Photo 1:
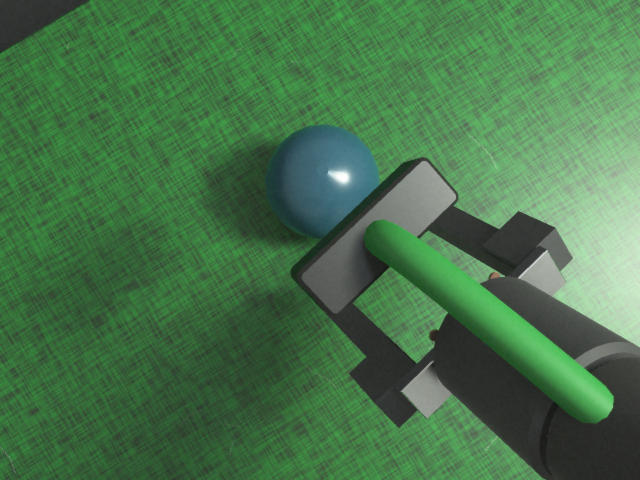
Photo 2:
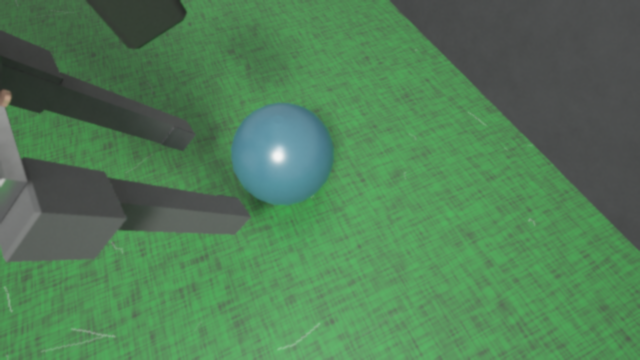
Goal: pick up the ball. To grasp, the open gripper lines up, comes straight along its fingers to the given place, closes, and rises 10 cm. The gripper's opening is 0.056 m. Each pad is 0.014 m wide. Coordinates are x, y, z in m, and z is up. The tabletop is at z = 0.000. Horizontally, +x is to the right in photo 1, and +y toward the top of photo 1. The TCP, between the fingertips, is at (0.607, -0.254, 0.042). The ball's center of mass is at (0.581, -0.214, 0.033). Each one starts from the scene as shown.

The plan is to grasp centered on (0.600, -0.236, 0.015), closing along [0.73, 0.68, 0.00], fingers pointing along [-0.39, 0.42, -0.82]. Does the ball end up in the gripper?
No.

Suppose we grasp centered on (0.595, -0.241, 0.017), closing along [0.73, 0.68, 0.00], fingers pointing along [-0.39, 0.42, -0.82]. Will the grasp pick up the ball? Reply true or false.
false

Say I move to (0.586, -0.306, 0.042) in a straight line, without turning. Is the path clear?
Yes
